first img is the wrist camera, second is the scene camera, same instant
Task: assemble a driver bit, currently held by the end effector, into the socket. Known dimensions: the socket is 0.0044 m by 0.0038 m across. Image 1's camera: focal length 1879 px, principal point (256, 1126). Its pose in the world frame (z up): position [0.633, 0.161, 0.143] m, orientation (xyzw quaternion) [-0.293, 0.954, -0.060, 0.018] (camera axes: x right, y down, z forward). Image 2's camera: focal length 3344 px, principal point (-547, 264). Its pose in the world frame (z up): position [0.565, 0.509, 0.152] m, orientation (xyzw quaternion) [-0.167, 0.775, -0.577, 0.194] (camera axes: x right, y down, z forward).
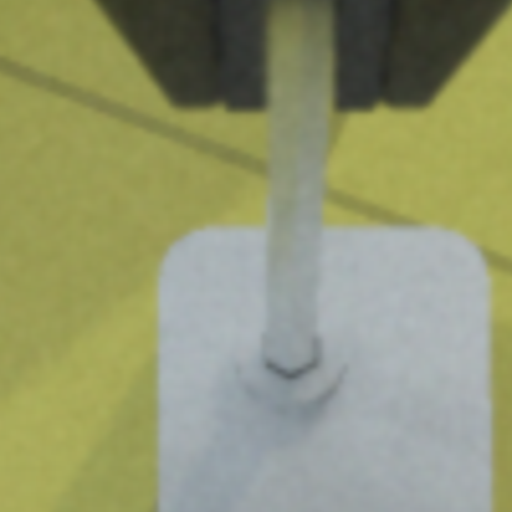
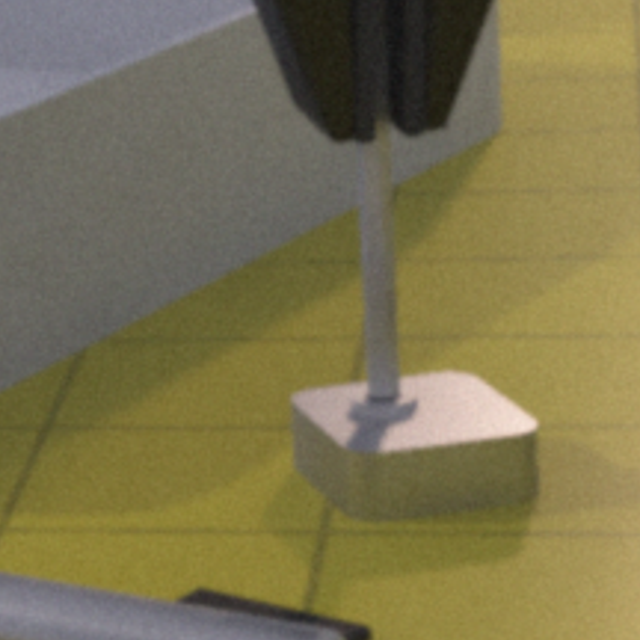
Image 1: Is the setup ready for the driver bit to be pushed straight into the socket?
Yes. It's lined up and straight, so guide it straight in.
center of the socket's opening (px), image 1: (290, 350)
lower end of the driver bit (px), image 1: (290, 349)
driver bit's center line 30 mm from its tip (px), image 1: (298, 75)
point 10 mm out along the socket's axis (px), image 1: (293, 273)
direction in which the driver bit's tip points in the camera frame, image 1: [0.00, 0.12, 0.99]
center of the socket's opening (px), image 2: (384, 395)
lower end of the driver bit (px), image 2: (383, 394)
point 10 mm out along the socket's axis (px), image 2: (381, 321)
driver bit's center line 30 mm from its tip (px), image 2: (374, 169)
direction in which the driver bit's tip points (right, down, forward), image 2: [0.11, 0.96, 0.26]
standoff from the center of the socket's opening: 0.2 mm
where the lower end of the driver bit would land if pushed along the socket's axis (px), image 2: (383, 395)
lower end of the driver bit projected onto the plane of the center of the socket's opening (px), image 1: (290, 350)
